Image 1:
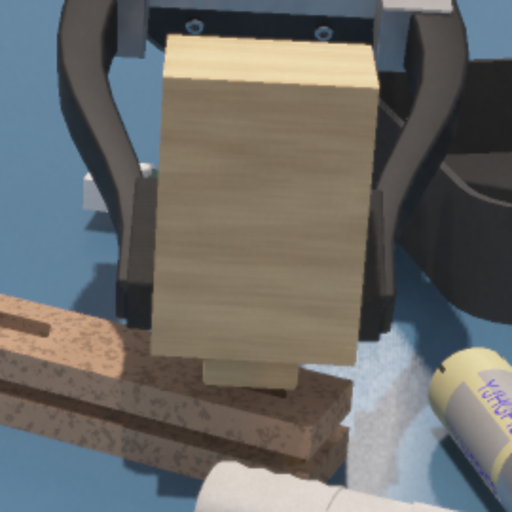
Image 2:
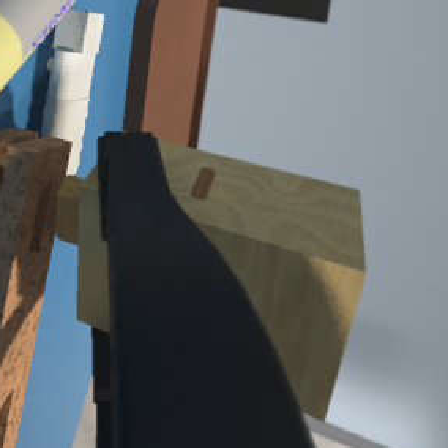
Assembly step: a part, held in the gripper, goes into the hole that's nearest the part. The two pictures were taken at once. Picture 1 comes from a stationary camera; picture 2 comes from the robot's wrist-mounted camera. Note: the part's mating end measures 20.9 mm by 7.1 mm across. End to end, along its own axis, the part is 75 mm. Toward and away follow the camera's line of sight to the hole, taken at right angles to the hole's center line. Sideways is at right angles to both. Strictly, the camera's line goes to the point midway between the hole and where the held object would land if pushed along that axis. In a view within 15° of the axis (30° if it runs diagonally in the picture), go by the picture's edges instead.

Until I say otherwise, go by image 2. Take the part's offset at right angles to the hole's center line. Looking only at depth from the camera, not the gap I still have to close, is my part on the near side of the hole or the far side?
It's on the far side.
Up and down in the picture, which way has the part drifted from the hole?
Up
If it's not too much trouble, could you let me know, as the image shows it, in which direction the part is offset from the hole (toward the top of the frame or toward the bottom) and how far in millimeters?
Toward the top of the frame, 4.5 mm
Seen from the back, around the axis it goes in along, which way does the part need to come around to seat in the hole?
Clockwise
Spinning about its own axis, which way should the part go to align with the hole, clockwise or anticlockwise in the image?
It should go clockwise.
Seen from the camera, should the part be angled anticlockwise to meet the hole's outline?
No
